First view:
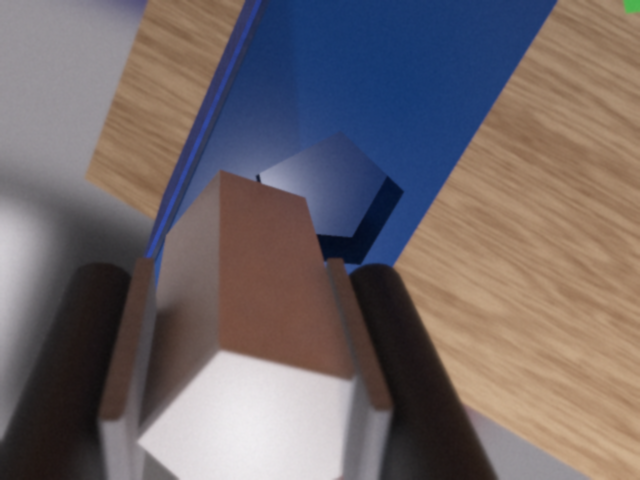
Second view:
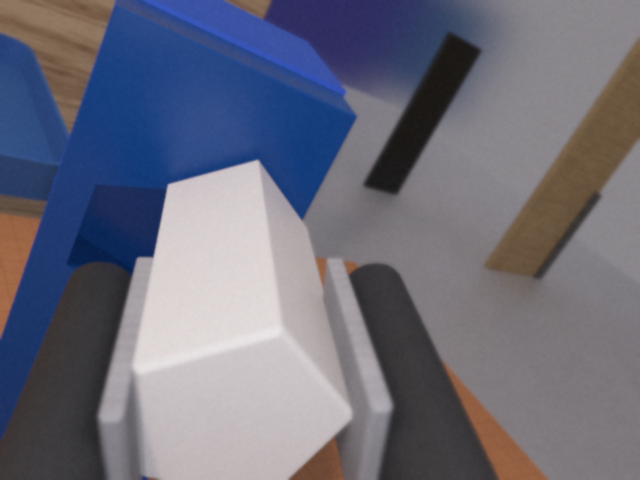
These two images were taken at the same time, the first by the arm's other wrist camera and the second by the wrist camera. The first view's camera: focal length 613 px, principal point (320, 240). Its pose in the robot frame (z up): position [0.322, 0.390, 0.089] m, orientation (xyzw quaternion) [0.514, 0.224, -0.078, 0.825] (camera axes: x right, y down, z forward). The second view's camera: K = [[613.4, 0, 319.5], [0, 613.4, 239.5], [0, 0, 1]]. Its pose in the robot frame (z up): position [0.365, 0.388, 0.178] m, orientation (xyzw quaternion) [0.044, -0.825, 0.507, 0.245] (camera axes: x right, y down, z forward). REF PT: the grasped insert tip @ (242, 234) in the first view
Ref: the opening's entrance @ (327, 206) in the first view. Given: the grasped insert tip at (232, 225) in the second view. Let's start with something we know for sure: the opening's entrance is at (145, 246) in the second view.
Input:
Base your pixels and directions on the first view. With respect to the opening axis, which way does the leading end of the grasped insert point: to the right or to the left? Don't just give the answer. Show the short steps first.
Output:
Leading end at (242, 234)
30 mm back along its center line: (248, 338)
If it were straight, that would be at (240, 336)
The difference has a component of 8.1 px to the right
At about 7.51 px/mm, that's 8.1 / 7.51 = 1.1 mm
Its rear end leans asin(1.1 / 30) = 2° that way, so its leading end points to the left
So: left
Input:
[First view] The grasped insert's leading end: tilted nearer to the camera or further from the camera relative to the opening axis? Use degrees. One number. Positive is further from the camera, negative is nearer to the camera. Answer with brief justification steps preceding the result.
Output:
Leading end at (242, 234)
30 mm back along its center line: (248, 338)
If it were straight, that would be at (240, 336)
The difference has a component of 3.2 px further from the camera
At about 6.1 px/mm, that's 3.2 / 6.1 = 0.5 mm
Its rear end leans asin(0.5 / 30) = 1° that way, so its leading end points nearer to the camera
So: -1
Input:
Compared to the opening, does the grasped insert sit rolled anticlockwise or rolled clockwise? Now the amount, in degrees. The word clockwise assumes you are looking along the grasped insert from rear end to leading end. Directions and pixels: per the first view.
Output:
anticlockwise, 22 degrees
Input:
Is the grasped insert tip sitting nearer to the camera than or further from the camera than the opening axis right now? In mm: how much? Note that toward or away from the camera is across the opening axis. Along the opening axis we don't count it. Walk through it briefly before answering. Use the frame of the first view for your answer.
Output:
The first view: leading end at (242, 234), opening at (327, 206)
The second view: leading end at (232, 225), opening at (145, 246)
Let g be the gap along the axis, d the offset away from the first view's camera, and s the offset to the right in the first view
s ≈ -15.6 mm
In the first view it looks 0.8 mm out along the axis: 0.43 g + 0.89 d + 0.15 s = 0.8
In the second view it looks -5.6 mm out along the axis: 0.49 g - 0.82 d + 0.28 s = -5.6
Solving: g = 1.9 mm, d = 2.6 mm
So: further, 2.6 mm
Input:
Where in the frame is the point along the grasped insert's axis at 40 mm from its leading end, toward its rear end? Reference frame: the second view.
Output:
(236, 377)
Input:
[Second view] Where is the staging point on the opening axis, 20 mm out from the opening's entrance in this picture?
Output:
(136, 312)
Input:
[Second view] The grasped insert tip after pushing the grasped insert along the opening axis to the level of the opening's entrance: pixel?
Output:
(231, 220)
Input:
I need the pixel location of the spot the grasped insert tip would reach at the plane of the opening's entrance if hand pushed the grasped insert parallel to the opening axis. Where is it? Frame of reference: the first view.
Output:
(242, 229)
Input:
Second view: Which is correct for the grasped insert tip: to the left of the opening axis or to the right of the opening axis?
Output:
right
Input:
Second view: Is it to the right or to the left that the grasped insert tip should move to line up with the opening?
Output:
left
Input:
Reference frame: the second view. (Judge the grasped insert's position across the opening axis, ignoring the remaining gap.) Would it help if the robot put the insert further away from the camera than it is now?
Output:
Yes
